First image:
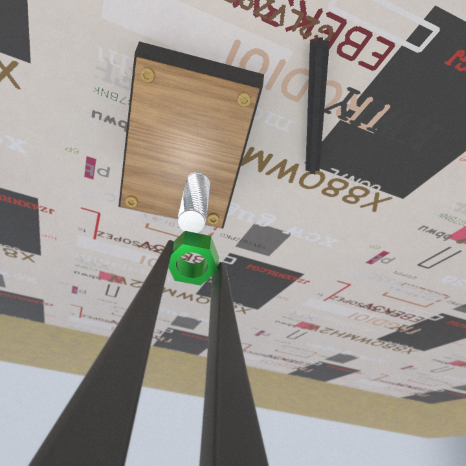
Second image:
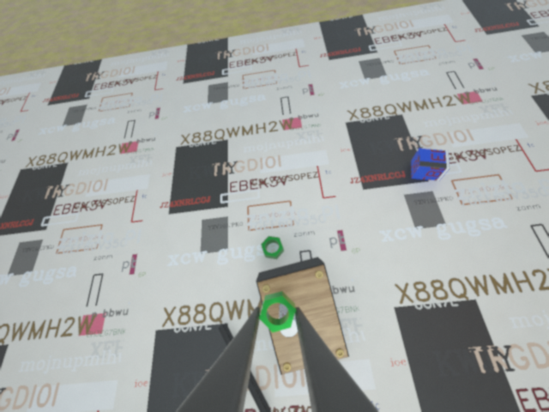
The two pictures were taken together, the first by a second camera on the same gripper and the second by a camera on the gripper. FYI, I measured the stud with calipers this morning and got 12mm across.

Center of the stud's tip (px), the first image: x=191, y=222
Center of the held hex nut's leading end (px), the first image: x=193, y=251
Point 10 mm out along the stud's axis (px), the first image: x=189, y=235
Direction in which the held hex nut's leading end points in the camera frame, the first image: [0.00, -0.54, 0.84]
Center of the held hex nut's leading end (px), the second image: x=277, y=308
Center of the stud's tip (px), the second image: x=288, y=327
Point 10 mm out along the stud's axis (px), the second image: x=289, y=335
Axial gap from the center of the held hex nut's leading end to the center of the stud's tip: 0.2 mm
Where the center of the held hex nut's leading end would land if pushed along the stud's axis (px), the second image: x=277, y=307
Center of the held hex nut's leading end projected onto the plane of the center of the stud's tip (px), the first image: x=193, y=250

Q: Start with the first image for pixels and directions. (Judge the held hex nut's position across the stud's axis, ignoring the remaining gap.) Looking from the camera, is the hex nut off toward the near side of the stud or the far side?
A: Far side

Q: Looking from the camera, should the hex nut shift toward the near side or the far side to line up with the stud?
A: Near side

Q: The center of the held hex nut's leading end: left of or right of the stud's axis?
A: Right

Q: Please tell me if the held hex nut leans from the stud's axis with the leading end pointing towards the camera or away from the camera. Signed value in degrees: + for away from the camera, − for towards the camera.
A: 0

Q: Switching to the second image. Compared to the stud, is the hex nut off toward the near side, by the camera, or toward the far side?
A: Toward the near side, 12.8 mm.

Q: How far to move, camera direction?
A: 12.8 mm away from the camera.
